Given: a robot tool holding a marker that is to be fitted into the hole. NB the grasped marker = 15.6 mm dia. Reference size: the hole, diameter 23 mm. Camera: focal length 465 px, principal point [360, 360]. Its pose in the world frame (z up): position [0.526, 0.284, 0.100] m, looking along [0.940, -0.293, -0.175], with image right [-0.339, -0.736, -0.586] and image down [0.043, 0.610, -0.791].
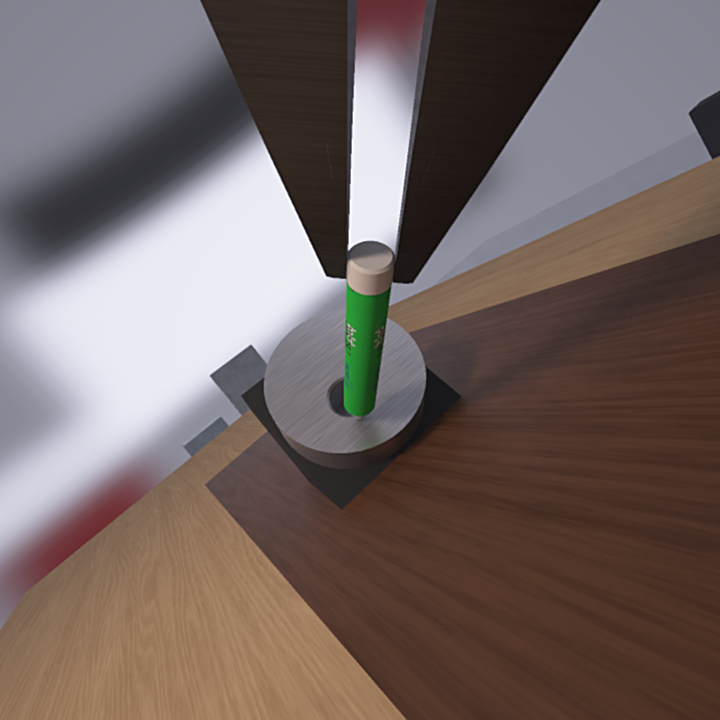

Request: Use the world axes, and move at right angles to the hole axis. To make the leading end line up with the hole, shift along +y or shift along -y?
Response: -y
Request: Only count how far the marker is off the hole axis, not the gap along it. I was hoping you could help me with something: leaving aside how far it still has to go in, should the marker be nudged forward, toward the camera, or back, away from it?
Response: back
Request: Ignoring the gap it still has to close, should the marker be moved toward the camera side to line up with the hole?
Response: No
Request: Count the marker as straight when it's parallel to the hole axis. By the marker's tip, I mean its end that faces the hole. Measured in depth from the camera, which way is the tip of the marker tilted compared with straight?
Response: Toward the camera
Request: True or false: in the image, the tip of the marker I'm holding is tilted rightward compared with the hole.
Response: False
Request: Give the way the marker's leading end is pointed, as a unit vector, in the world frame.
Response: [0.81, 0.13, -0.57]
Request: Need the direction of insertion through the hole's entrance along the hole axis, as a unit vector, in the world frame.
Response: [0.80, 0.00, -0.60]
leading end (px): [358, 419]
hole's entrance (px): [349, 395]
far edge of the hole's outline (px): [345, 377]
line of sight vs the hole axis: 27°
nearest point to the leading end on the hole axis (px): [349, 395]
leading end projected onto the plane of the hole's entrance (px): [358, 420]
